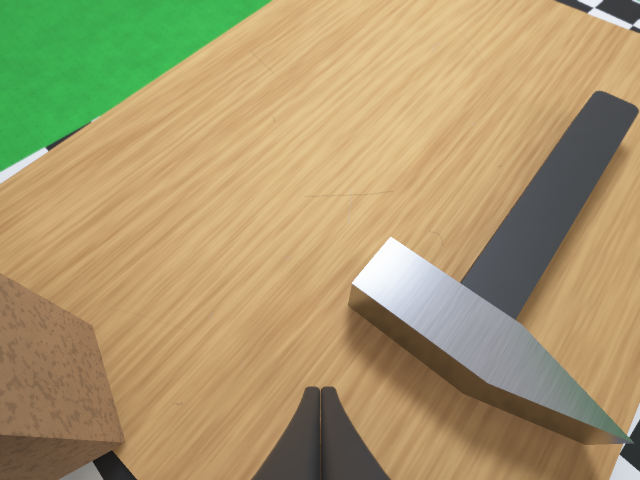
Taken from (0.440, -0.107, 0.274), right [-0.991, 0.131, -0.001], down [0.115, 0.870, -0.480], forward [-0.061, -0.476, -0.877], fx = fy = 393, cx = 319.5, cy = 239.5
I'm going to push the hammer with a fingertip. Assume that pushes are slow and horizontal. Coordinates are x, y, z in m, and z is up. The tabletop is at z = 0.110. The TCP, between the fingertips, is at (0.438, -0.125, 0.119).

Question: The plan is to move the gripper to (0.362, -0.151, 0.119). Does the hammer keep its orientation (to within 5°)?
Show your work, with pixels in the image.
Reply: The push goes from (320, 400) to (496, 305).
In the image, it goes mostly right.
The center of mass is at (463, 318). Projected to the push's height, it's at (460, 321).
The push's line passes through the center of mass.
Pushing right, through the center of mass, slides it with almost no turn.
Answer: Yes.

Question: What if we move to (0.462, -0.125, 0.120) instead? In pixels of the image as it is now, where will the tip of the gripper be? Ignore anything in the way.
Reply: (256, 409)

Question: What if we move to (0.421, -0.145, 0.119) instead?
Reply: (358, 339)

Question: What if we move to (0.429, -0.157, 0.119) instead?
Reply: (333, 313)
